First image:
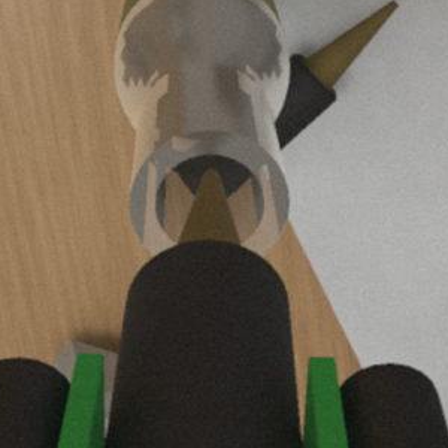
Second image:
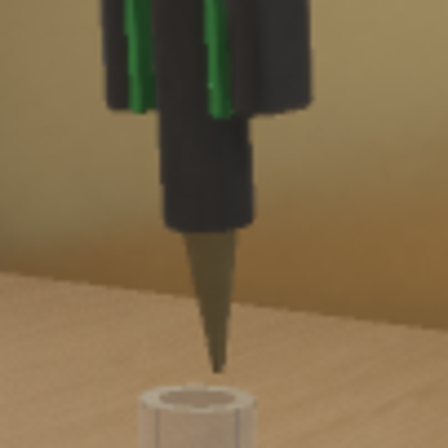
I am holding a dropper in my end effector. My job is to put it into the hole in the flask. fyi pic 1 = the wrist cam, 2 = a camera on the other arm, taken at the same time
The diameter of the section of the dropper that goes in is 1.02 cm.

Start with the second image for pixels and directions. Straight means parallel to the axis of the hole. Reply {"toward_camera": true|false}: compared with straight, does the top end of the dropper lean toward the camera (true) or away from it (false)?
{"toward_camera": true}
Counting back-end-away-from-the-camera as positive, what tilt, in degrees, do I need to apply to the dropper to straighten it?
2 degrees
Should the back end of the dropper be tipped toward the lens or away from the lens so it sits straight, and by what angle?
Away from the lens, 2°
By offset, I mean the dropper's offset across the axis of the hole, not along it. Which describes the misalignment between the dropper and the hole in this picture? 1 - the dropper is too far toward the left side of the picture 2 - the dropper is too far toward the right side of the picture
2
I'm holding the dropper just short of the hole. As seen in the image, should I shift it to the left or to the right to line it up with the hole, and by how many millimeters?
To the left, 3.6 mm
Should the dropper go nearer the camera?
Yes
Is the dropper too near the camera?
No
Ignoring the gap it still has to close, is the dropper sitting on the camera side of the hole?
No
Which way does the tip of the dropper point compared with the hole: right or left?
Right
